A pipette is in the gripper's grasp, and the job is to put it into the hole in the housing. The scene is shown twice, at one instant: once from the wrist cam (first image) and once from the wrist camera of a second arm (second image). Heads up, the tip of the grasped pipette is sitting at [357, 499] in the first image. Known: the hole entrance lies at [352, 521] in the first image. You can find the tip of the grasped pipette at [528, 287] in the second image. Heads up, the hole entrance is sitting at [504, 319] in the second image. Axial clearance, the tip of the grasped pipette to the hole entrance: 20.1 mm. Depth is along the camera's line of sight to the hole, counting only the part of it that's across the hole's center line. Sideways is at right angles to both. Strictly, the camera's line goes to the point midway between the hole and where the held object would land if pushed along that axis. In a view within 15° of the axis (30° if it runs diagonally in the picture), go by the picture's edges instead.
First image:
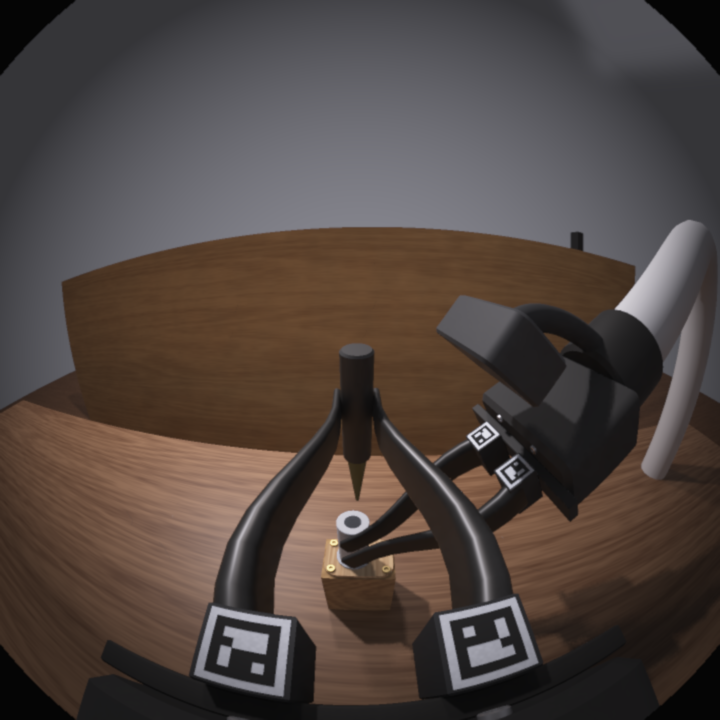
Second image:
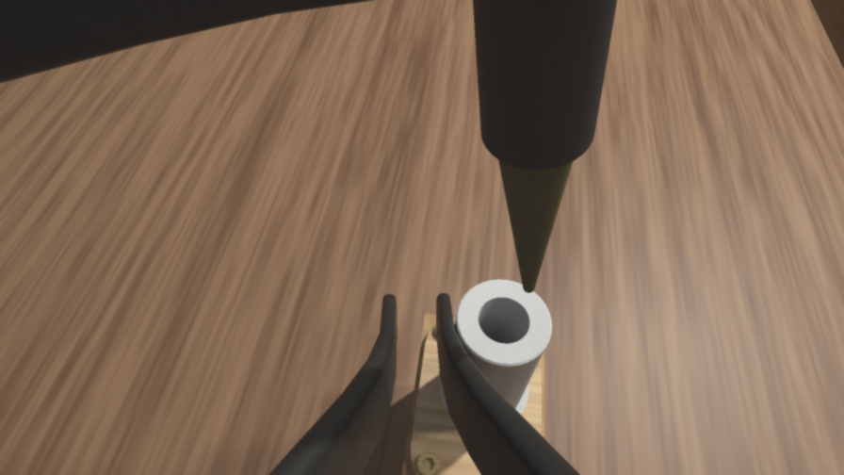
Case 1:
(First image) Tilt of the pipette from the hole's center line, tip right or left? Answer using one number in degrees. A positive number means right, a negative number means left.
0
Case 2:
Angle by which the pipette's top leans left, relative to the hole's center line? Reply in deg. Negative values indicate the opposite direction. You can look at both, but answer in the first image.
0
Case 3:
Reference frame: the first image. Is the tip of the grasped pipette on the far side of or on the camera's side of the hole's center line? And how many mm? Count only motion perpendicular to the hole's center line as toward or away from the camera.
far side, 1.9 mm
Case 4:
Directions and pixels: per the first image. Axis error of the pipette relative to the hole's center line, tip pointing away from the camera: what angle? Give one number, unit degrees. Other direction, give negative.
+9
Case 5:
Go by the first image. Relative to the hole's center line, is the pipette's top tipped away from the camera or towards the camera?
towards
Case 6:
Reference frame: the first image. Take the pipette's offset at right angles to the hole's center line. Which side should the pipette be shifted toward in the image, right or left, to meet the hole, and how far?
Left, 3.2 mm
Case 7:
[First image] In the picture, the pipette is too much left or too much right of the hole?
Too much right
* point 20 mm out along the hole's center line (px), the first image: [352, 501]
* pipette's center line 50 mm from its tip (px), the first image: [357, 441]
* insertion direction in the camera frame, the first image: [0.01, 0.95, 0.30]
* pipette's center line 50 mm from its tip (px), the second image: [539, 73]
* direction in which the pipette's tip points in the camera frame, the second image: [0.13, 0.58, 0.80]
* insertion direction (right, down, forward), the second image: [-0.02, 0.58, 0.81]
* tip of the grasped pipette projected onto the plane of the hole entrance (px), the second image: [512, 333]
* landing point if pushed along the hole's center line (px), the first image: [357, 519]
